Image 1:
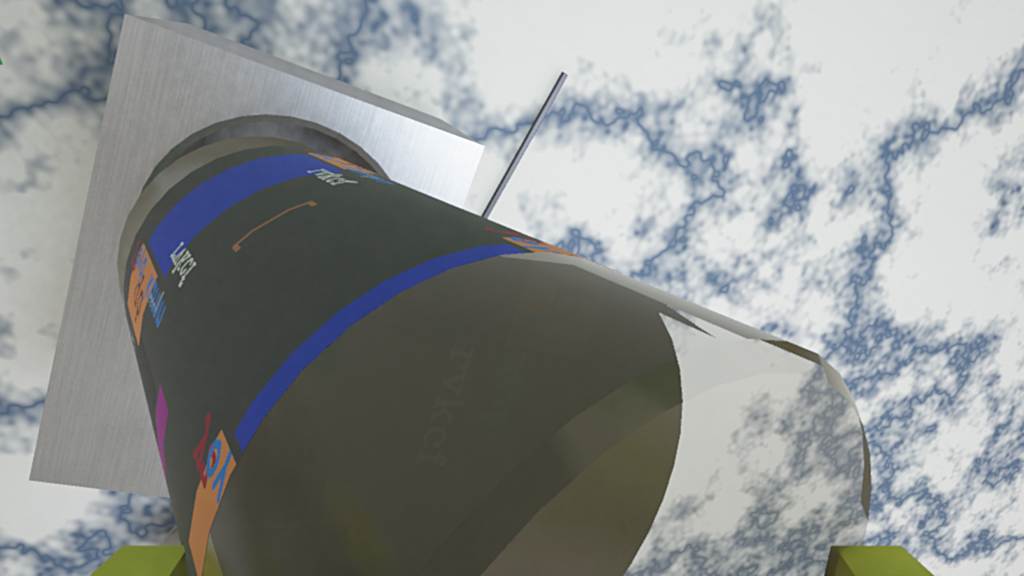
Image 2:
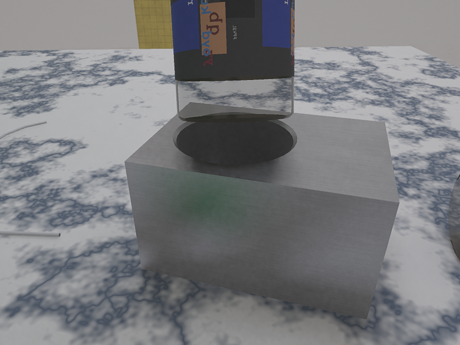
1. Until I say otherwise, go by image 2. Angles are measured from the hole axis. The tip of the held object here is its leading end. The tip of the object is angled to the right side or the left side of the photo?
It is angled to the right side.

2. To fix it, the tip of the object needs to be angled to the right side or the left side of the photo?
It needs to be angled to the left side.

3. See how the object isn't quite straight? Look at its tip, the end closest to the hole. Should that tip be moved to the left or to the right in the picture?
Left

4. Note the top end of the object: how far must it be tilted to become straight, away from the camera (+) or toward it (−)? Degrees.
-18.1°

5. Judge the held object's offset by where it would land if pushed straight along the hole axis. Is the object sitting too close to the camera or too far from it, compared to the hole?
Too close
